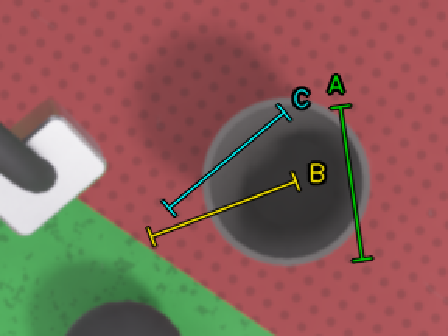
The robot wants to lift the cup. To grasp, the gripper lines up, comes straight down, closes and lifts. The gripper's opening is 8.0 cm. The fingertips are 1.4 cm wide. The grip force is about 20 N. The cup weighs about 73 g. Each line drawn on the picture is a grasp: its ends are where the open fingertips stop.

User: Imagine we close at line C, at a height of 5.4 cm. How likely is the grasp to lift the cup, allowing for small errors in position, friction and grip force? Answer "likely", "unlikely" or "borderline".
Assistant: unlikely
